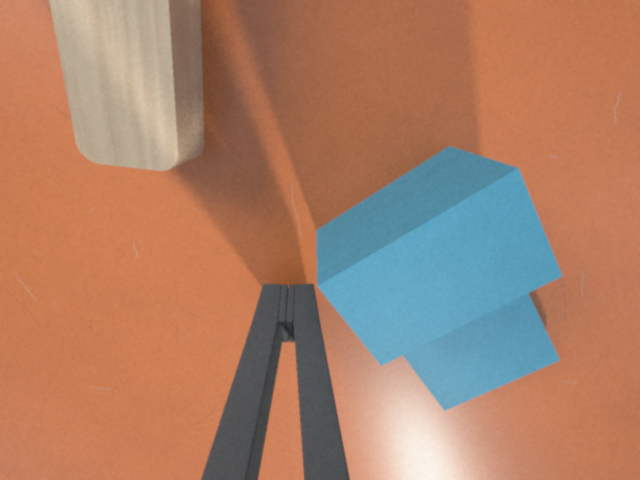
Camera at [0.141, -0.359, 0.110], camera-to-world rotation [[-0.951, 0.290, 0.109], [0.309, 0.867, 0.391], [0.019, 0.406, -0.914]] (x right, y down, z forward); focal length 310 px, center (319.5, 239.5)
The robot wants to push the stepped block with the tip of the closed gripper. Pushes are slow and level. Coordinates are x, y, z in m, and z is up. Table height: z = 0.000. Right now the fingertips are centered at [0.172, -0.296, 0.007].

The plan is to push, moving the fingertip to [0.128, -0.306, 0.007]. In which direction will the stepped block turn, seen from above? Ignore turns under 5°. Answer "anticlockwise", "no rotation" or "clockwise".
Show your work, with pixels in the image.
The push goes from [289, 296] to [393, 242].
In the image, it goes mostly right.
The center of mass is at [435, 280]. Projected to the push's height, it's at [428, 269].
The push's line passes above the center of mass.
Pushing right, above the center of mass, turns it clockwise.
Answer: clockwise
